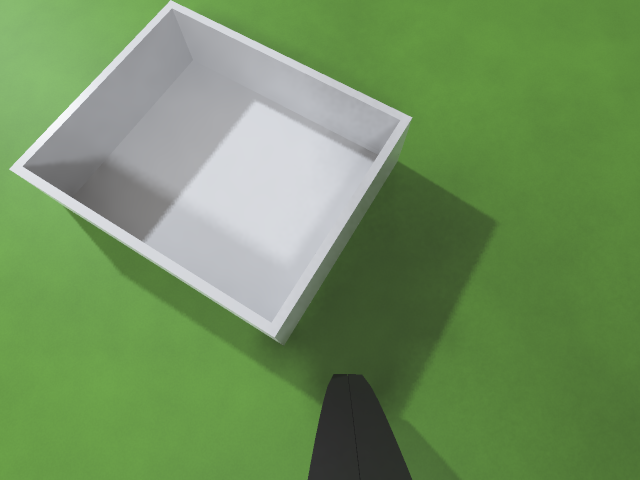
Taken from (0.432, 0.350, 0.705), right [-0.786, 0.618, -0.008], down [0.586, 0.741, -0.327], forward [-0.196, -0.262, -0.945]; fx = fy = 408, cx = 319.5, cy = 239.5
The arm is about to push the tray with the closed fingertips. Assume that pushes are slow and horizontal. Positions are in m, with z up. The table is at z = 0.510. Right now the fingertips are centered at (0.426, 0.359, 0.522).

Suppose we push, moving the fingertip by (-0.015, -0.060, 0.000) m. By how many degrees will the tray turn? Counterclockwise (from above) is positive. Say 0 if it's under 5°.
0
